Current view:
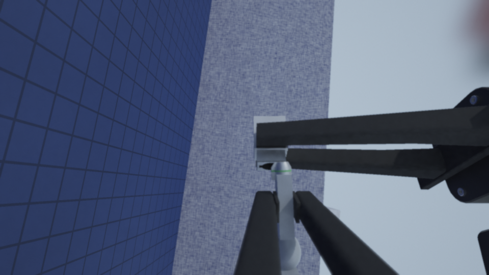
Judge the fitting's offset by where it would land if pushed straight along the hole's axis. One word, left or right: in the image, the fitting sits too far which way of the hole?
right
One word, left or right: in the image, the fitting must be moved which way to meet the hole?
left
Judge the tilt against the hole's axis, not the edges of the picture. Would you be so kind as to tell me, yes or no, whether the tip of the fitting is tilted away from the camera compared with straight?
No
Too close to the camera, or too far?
Too close.
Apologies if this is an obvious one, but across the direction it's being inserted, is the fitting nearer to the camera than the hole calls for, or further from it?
nearer
